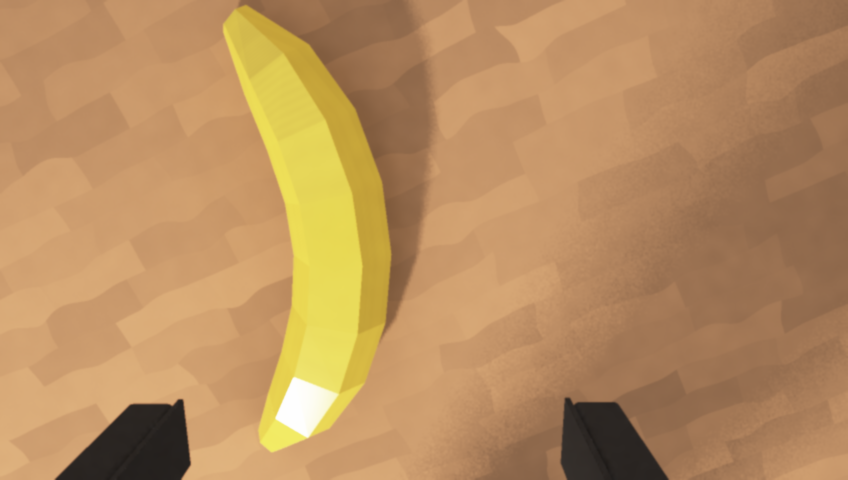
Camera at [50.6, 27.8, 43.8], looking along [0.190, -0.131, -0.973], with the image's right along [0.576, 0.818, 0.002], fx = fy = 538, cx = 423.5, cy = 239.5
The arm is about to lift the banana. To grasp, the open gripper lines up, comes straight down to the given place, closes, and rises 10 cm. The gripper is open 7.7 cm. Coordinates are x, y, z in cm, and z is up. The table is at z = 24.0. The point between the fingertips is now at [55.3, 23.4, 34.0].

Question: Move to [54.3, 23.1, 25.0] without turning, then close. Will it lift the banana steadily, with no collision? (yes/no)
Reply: yes
